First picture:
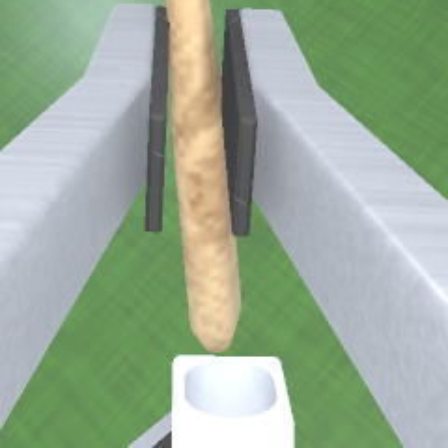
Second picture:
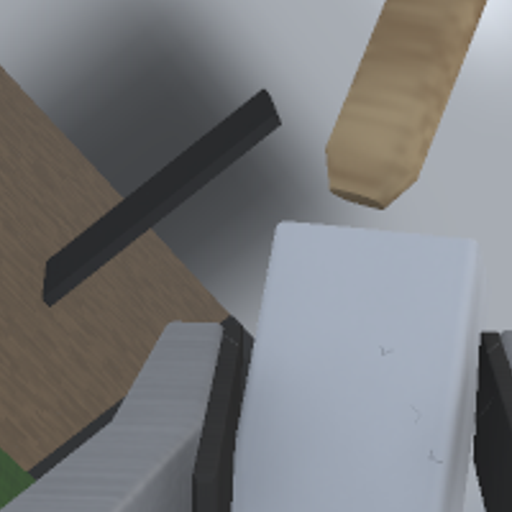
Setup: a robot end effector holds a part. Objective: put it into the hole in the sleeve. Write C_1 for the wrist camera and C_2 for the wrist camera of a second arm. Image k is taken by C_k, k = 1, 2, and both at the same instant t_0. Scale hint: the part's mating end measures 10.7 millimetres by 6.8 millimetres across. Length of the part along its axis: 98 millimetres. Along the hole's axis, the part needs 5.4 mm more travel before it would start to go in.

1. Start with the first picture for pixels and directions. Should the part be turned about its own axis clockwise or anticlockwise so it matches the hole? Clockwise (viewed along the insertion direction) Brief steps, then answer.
Across its leading end, its midline runs from (205, 337) to (231, 339)
Matched to the hole, that would run from (204, 339) to (232, 337)
So it's rolled about 14° clockwise
=> Anticlockwise
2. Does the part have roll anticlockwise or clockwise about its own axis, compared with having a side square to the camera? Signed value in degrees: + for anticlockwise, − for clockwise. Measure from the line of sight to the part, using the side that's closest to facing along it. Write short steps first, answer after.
Across its leading end, its midline runs from (205, 337) to (231, 339)
Square to the camera, that would run from (204, 339) to (232, 337)
So it's rolled about 15° clockwise
=> -15
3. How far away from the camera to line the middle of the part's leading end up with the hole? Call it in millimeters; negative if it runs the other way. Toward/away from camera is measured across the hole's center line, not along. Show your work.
The first picture: leading end at (218, 338), hole at (229, 387)
The second picture: leading end at (357, 199), hole at (387, 256)
Let g be the gap along the axis, d the offset away from the first picture's camera, and s the offset to the right in the first picture
s ≈ -1.6 mm
In the first picture it looks 6.5 mm out along the axis: 0.9 g + 0.44 d = 6.5
In the second picture it looks -4.0 mm across the axis (right is positive): -0.97 d + 0.23 s = -4.0
Solving: g = 5.4 mm, d = 3.7 mm
=> -3.7
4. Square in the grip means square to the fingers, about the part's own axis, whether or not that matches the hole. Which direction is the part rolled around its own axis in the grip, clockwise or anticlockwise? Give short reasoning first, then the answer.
Across its leading end, its midline runs from (205, 337) to (231, 339)
Square in the fingers, that would run from (204, 339) to (232, 337)
So it's rolled about 14° clockwise
=> Clockwise
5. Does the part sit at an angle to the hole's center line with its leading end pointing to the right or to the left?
Right
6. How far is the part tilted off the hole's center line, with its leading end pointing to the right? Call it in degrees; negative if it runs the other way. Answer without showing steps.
+4
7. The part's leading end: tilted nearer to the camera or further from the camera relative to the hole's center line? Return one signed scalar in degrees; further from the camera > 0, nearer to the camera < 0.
+13
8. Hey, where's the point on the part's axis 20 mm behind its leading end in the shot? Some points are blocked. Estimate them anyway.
(207, 218)
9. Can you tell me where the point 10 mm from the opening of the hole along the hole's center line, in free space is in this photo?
(229, 318)
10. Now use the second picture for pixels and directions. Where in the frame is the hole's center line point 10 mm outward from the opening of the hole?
(401, 167)
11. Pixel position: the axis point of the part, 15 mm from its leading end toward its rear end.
(408, 70)
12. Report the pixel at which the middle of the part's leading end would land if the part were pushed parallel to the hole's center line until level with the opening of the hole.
(348, 248)
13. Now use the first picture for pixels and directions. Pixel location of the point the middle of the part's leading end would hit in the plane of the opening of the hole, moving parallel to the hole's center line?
(218, 374)
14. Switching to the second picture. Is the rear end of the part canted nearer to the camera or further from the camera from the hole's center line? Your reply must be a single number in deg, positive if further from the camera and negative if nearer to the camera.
-8
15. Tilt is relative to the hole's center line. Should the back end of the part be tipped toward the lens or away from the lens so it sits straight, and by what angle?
Away from the lens, 8°
